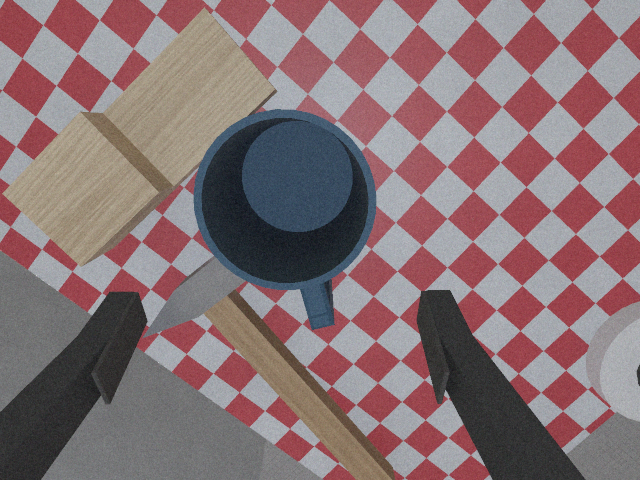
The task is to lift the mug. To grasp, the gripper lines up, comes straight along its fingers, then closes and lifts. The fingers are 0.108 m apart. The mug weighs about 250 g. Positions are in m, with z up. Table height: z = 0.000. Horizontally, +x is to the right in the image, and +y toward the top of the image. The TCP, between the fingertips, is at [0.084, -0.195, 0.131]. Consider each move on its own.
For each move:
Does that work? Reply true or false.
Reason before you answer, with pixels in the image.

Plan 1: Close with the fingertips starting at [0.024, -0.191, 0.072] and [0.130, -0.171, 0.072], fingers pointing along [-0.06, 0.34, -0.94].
Open fingertips: [176, 252] and [381, 214]
Their height above the table: 0.072 m
Way in: clear.
The fingers overlap it by 0.036 m from their tips.
Width at the pads: 0.073 m
Once gripped, the pads press on it about 20° from head-on.
Weight: about 250 g
Center of mass: [296, 197]
The pads can hold that.
Answer: true

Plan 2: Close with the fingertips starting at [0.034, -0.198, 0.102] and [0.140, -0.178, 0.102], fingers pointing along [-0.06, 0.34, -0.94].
Open fingertips: [178, 286] and [413, 244]
Their height above the table: 0.102 m
Way in: clear.
The fingers overlap it by 0.003 m from their tips.
They meet a corner or a slope.
That's too steep for friction to hold.
Answer: false

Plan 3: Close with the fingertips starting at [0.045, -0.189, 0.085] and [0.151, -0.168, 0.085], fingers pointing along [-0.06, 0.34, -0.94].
Open fingertips: [210, 255] and [429, 215]
Their height above the table: 0.085 m
Way in: clear.
The fingers overlap it by 0.022 m from their tips.
Width at the pads: 0.072 m
Once gripped, the pads press on it about 20° from head-on.
Weight: about 250 g
Center of mass: [296, 197]
The pads can hold that.
Answer: true

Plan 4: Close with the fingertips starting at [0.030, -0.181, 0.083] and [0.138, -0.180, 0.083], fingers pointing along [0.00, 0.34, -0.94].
Open fingertips: [179, 239] and [399, 238]
Their height above the table: 0.083 m
Way in: clear.
The fingers overlap it by 0.023 m from their tips.
Width at the pads: 0.073 m
Once gripped, the pads press on it about 20° from head-on.
Weight: about 250 g
Center of mass: [296, 197]
The pads can hold that.
Answer: true

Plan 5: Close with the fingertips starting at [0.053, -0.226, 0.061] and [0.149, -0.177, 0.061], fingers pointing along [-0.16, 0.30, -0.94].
Open fingertips: [238, 307] and [413, 222]
Their height above the table: 0.061 m
Way in: clear.
The fingers overlap it by 0.034 m from their tips.
Width at the pads: 0.025 m
Once gripped, the pads press on it head-on.
Weight: about 250 g
Center of mass: [296, 197]
The pads can hold that.
Answer: true

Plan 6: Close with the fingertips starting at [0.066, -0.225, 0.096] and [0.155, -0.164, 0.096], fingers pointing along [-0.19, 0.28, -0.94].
Open fingertips: [252, 333] and [445, 211]
Their height above the table: 0.096 m
Way in: clear.
The fingers overlap it by 0.005 m from their tips.
They only catch its edge, so the first finger pushes it aside.
Answer: false

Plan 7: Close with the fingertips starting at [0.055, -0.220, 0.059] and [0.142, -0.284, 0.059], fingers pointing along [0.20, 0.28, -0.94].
Open fingertips: [243, 295] and [391, 394]
Their height above the table: 0.059 m
Way in: clear.
Between the pads: nothing. They close 0.013 m to the side of it.
Answer: false

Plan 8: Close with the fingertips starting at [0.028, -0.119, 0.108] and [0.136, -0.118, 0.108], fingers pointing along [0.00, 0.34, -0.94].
Open fingertips: [142, 104] and [413, 103]
Their height above the table: 0.108 m
Way in: clear.
Between the pads: nothing. They close 0.003 m short of it.
Answer: false
